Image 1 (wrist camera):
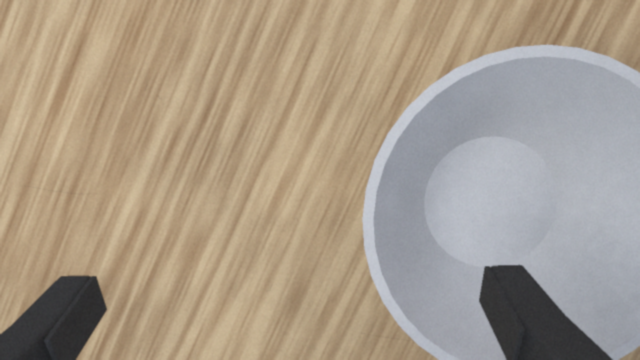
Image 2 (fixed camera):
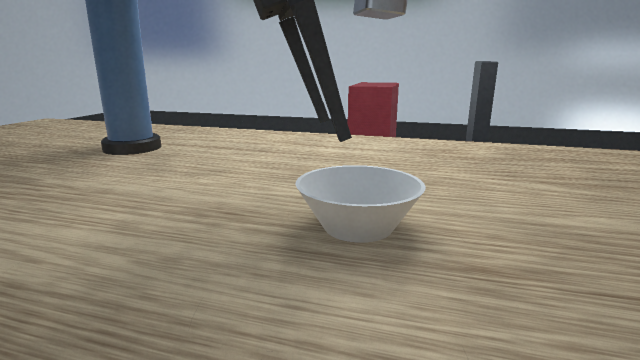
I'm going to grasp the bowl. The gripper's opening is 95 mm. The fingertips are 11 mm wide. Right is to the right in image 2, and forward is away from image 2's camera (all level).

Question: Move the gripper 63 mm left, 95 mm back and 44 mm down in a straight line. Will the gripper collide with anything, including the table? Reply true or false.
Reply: false
